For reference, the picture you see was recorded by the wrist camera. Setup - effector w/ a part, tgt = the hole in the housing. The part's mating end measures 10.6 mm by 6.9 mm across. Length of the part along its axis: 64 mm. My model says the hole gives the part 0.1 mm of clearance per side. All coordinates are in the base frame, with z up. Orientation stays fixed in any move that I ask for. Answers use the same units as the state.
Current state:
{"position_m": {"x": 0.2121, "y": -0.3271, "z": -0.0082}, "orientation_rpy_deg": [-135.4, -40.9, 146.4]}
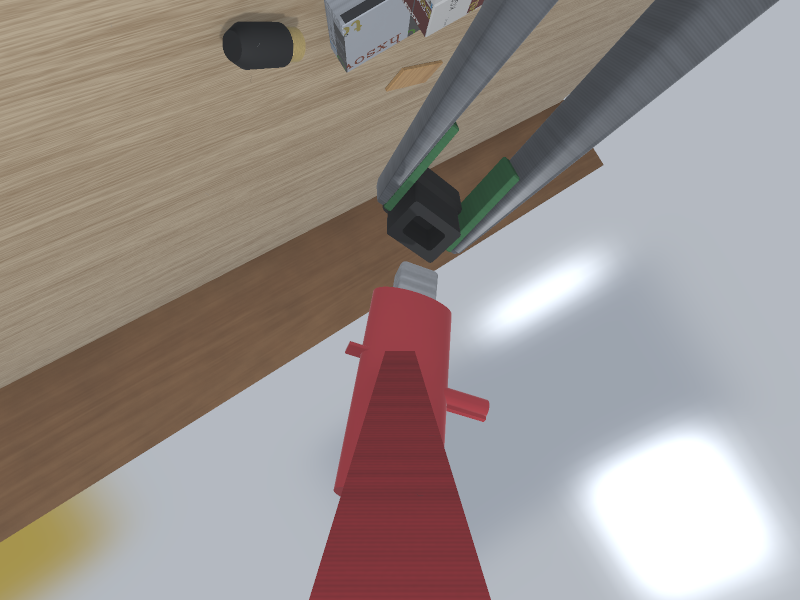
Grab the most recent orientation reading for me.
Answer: [-135.4, -40.9, 146.4]

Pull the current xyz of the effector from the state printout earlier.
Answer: {"x": 0.2121, "y": -0.3271, "z": -0.0082}
